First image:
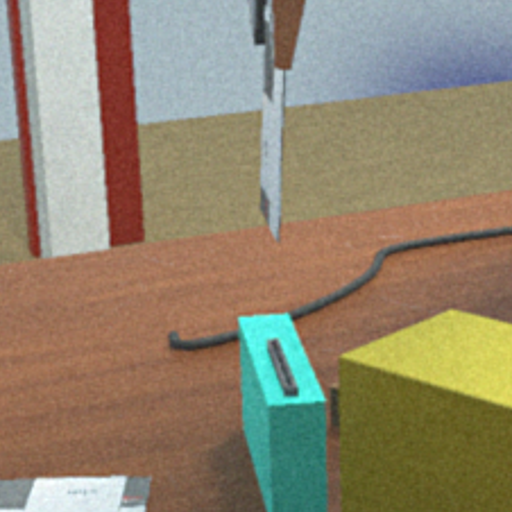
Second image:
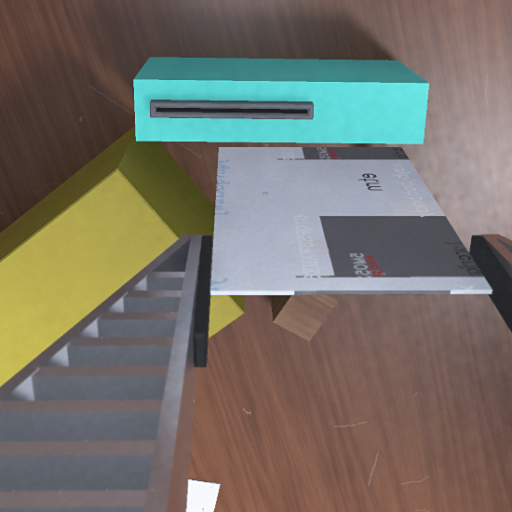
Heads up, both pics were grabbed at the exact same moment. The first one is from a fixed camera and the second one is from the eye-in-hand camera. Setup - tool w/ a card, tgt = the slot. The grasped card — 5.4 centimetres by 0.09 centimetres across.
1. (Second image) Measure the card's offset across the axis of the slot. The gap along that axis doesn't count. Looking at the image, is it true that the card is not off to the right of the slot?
No
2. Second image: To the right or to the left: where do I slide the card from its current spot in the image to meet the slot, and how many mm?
To the left, 23.3 mm
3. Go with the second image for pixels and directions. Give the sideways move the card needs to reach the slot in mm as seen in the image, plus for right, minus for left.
-23.3 mm
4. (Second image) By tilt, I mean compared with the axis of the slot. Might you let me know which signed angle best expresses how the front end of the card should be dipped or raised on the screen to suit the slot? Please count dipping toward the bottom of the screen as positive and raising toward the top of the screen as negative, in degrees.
+4°
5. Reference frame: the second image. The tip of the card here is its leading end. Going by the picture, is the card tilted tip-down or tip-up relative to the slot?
tip-up
